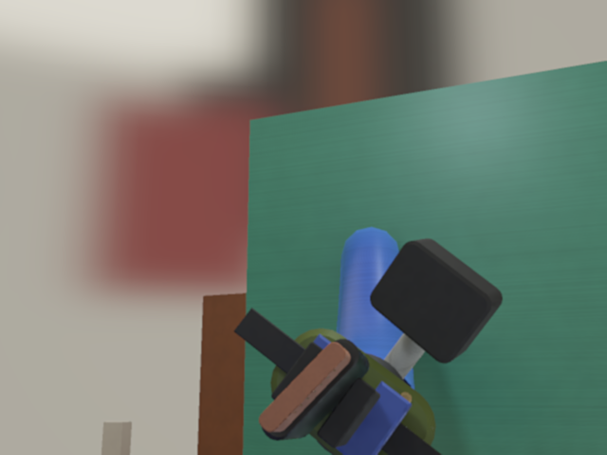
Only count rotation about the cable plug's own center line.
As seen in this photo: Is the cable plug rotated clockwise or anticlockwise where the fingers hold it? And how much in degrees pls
clockwise, 8 degrees
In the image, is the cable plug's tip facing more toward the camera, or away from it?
toward
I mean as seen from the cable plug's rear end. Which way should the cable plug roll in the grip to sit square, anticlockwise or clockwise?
clockwise
